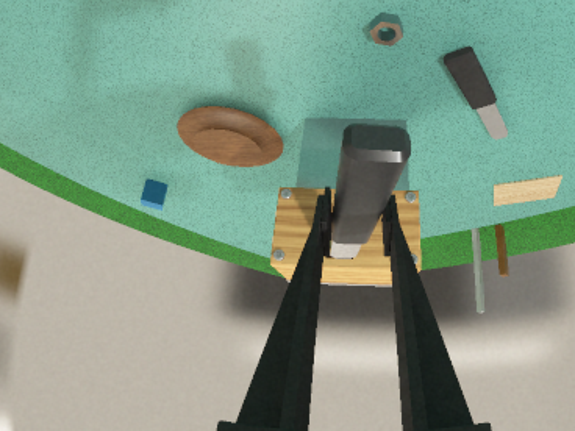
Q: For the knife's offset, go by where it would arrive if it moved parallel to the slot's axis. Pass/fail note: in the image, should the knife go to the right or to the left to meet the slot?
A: To the left
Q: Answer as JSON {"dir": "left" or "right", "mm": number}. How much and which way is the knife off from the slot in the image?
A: {"dir": "right", "mm": 2.3}
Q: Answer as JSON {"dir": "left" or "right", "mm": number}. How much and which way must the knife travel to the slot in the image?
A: {"dir": "left", "mm": 2.3}
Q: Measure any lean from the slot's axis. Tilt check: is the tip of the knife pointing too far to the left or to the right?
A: left
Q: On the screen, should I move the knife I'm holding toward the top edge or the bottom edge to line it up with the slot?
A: top
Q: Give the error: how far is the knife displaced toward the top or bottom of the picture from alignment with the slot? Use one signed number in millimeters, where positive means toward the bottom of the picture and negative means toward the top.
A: +2.8 mm
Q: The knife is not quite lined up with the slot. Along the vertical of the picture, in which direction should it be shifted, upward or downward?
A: Upward
